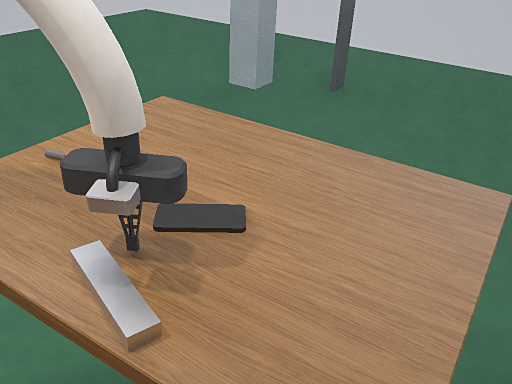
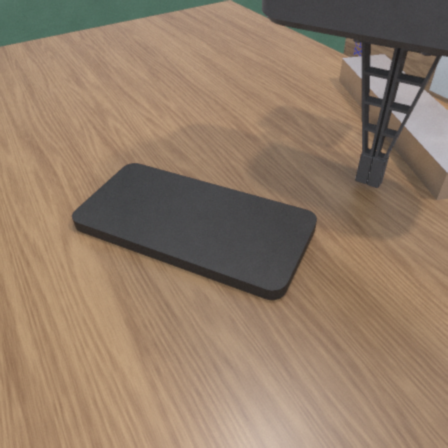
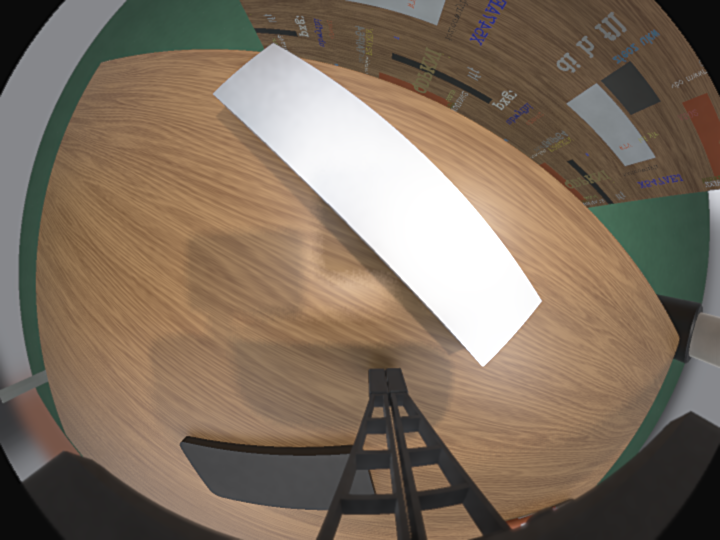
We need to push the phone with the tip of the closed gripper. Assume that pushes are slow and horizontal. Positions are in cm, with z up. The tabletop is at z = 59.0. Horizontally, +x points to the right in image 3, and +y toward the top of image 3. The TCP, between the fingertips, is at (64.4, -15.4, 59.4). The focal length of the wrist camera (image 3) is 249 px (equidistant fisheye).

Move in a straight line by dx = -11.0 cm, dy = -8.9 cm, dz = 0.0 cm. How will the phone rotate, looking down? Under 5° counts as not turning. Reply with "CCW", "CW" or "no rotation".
CCW
